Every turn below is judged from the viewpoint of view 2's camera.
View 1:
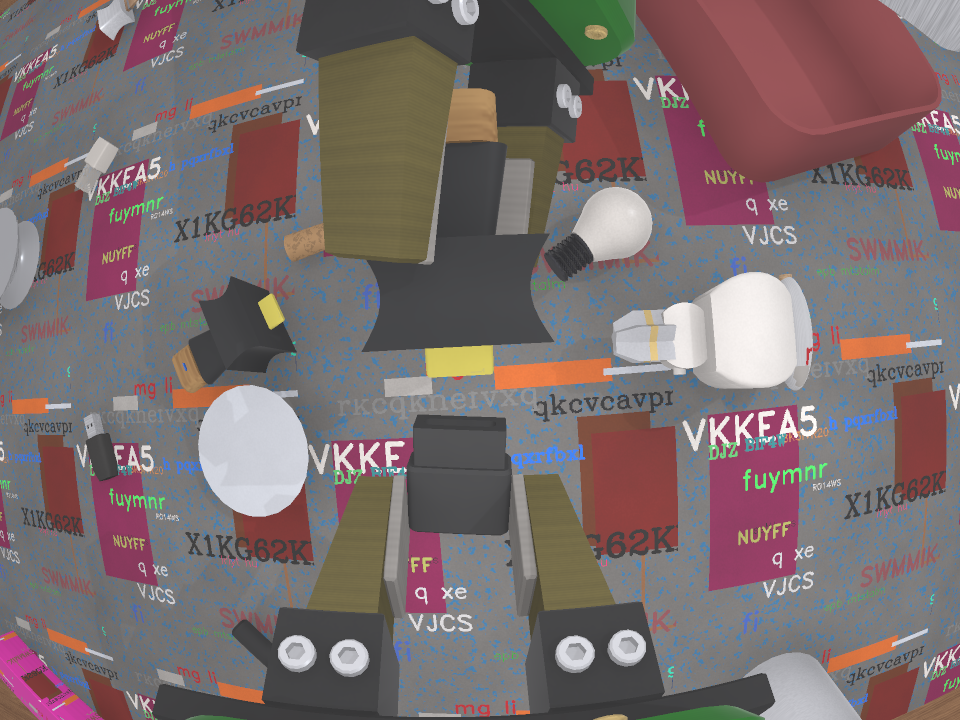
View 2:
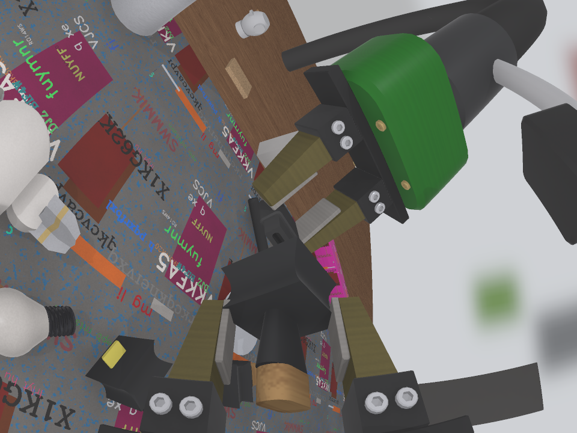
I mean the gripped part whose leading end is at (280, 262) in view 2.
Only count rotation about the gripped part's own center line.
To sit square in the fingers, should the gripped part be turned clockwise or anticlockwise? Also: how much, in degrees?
31 degrees clockwise

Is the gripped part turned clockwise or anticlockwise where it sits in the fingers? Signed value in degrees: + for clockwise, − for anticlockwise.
-31
